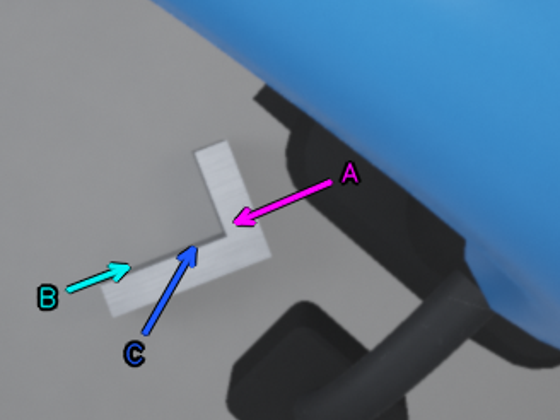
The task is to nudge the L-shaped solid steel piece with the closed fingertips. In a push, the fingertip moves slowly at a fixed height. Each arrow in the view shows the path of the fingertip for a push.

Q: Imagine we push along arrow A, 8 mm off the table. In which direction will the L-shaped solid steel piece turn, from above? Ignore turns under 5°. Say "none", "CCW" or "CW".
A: none
